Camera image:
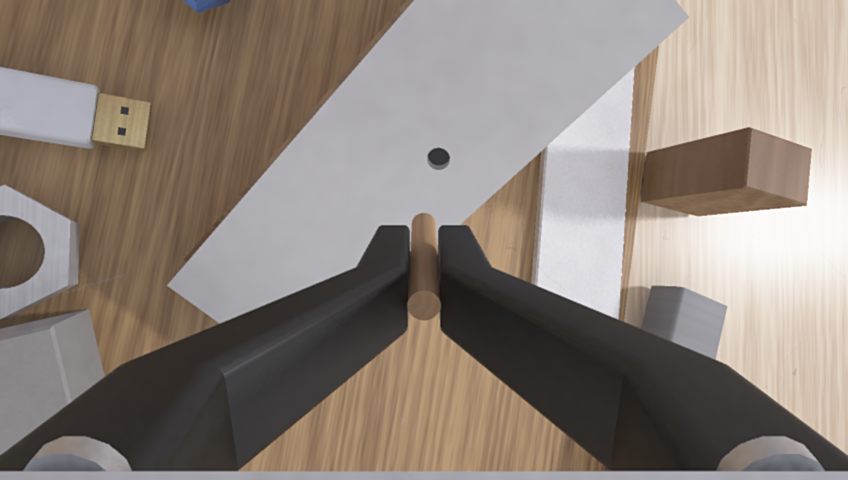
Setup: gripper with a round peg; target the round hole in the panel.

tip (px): (423, 224)
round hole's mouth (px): (438, 158)
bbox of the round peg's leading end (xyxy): [411, 212, 435, 235]
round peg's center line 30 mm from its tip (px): (424, 299)
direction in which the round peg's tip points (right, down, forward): [0.00, -0.37, 0.93]
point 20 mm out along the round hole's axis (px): (433, 195)
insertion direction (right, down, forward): [0.07, -0.45, 0.89]
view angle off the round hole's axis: 19°
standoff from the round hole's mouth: 21.6 mm
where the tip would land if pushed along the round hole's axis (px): (430, 181)
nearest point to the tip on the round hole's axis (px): (433, 199)
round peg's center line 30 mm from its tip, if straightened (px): (409, 318)

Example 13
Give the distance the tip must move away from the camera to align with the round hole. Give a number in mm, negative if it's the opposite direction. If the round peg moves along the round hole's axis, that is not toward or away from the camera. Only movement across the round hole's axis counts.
-5.2

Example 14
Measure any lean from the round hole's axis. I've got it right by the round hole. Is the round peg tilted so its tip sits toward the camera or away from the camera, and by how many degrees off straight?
Tip away from the camera, 6°

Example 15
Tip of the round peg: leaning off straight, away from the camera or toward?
Away

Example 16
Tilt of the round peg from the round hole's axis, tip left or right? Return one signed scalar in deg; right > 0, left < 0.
-3

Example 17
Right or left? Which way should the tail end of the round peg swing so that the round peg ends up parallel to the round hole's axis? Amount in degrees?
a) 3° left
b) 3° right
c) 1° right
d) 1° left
a
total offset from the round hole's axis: 5.3 mm
